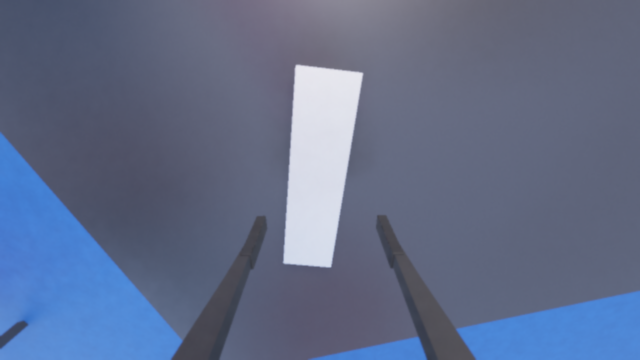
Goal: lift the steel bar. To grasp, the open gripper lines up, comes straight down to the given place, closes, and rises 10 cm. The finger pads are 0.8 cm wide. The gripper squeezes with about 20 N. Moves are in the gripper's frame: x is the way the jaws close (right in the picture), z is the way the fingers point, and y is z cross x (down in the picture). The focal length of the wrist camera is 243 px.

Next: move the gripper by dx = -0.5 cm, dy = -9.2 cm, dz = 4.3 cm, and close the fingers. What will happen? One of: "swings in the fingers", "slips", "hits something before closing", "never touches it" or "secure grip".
swings in the fingers

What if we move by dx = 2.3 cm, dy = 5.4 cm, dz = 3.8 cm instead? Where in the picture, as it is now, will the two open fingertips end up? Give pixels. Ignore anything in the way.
[306, 248] and [387, 248]

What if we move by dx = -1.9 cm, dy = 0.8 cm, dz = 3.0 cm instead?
[251, 209] and [343, 208]

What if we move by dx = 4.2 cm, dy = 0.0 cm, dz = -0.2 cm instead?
[330, 223] and [441, 222]

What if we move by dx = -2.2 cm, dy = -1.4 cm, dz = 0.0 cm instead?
[230, 203] and [344, 202]

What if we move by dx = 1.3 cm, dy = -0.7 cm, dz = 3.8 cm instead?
[291, 187] and [383, 186]

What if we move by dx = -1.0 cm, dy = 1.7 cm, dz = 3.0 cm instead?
[264, 219] and [354, 218]
